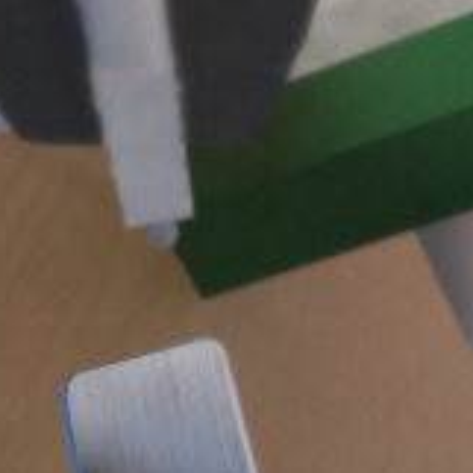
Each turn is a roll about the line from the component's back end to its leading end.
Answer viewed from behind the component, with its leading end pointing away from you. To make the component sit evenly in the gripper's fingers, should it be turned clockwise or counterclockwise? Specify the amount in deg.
11° clockwise
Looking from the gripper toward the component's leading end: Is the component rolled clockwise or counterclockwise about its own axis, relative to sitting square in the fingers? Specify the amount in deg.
11° counterclockwise
